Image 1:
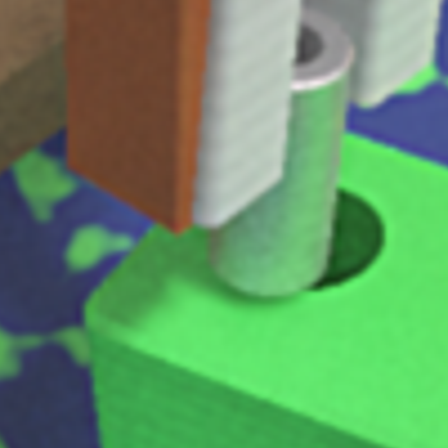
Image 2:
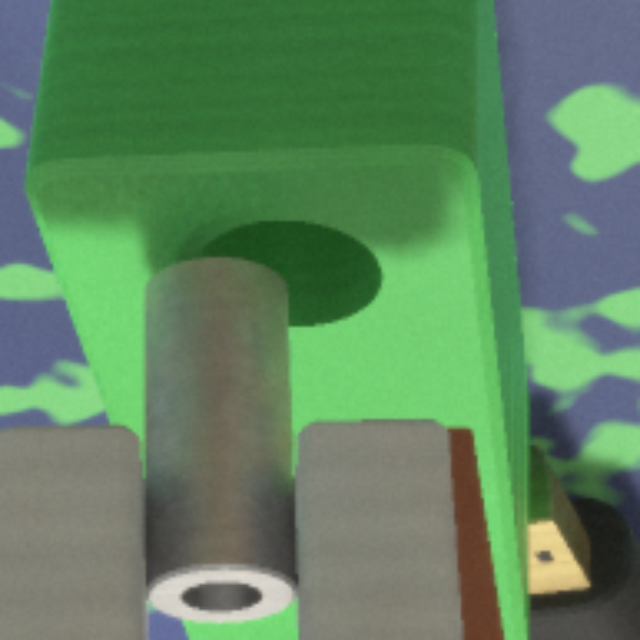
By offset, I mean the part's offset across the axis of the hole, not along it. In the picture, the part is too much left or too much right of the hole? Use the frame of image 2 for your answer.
Too much left
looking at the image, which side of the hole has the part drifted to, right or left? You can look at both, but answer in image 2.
left
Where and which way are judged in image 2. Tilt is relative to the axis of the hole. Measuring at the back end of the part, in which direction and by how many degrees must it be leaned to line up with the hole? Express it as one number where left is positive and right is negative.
+5°
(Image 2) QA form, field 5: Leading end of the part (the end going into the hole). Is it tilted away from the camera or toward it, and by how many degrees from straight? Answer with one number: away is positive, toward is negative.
-6°
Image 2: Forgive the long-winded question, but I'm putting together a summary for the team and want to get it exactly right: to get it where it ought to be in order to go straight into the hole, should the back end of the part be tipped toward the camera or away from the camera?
Toward
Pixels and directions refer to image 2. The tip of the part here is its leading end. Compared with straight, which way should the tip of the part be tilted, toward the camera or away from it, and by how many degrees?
Away from the camera, 6°
